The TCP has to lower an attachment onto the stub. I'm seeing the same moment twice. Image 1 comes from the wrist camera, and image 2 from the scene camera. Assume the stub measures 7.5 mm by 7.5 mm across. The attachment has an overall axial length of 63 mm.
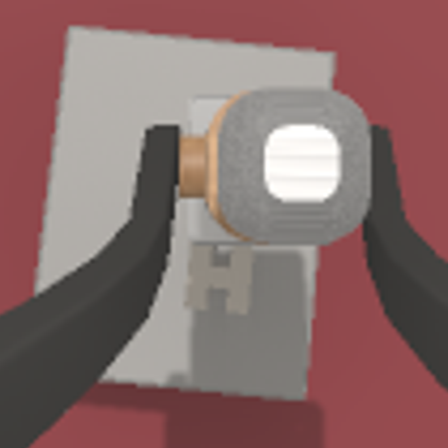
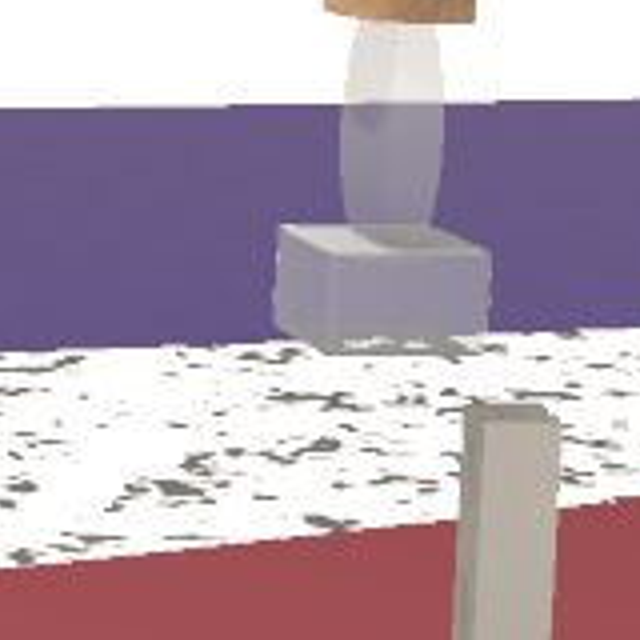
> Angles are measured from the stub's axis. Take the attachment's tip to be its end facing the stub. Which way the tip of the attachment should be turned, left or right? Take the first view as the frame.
It should be turned to the right.

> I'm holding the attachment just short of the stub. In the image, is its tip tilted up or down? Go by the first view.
Up

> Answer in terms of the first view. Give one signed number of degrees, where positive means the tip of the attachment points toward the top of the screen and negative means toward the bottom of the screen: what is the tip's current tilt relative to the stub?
2.2

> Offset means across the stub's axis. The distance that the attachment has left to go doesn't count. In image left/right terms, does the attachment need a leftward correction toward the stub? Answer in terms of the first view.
Yes

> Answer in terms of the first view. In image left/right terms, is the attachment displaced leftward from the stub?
No

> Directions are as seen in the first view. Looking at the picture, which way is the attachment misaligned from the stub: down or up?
Up

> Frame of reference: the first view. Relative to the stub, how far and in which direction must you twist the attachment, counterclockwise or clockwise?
Twist it 5.6° clockwise.
